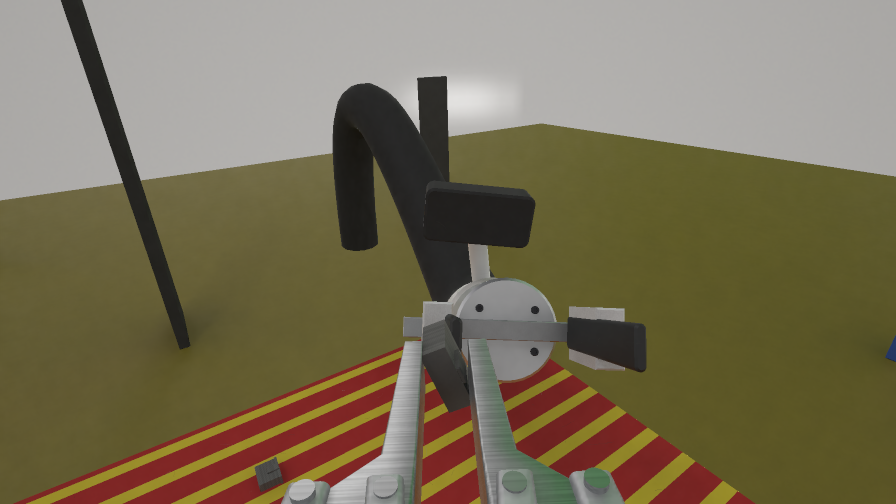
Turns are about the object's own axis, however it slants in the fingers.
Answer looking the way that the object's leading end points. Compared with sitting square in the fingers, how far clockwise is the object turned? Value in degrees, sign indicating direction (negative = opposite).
-21
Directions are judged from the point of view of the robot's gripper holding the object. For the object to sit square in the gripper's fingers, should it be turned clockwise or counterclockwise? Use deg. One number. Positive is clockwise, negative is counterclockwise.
21
